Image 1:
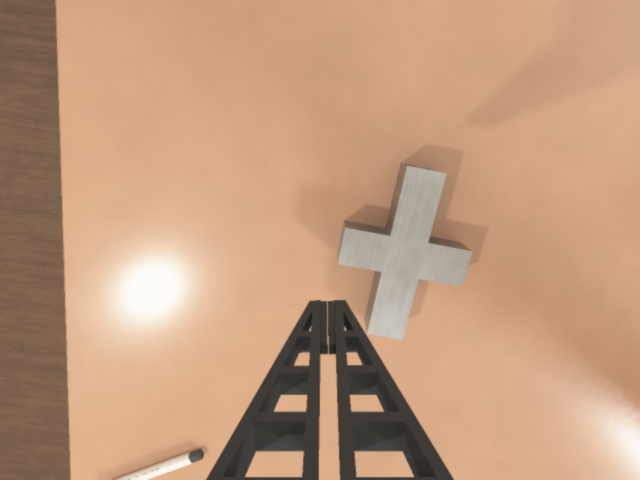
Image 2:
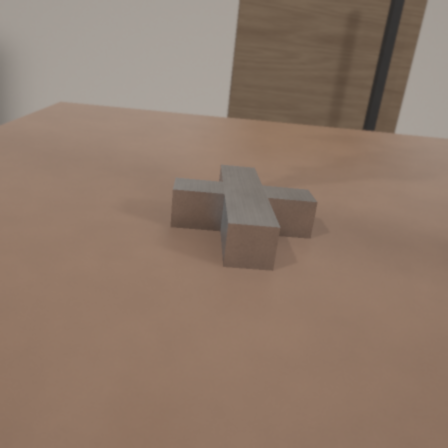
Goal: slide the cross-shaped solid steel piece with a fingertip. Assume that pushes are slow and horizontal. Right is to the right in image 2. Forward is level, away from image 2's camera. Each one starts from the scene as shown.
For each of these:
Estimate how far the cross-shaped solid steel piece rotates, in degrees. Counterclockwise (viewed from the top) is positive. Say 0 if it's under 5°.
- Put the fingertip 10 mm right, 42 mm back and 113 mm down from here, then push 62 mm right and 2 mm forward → 35
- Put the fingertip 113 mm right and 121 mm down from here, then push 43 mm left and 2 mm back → 0
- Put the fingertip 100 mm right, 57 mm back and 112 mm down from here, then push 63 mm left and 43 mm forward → -35
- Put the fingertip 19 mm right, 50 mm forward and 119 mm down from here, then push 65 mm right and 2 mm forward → -41
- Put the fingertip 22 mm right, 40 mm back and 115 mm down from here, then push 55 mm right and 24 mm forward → 44
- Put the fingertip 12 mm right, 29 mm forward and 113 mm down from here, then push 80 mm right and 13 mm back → -55
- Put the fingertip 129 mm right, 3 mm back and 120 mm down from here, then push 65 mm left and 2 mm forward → 0
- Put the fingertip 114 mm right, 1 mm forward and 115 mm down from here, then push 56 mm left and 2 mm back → 0
